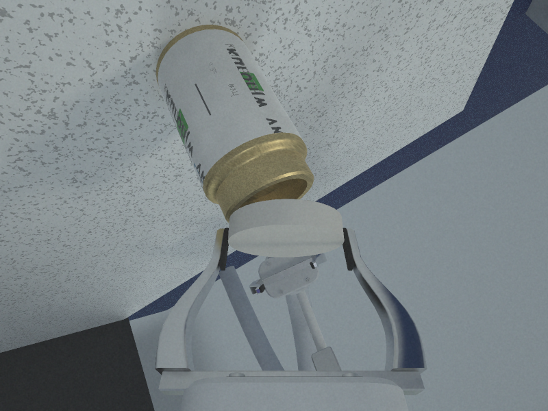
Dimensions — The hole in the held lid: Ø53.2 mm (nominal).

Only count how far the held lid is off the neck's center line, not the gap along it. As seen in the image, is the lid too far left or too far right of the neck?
Too far right

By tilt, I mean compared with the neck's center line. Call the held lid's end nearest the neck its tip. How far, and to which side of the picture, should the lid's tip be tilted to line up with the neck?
24.7° to the left

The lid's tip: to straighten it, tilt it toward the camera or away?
Toward, by 8.2°.
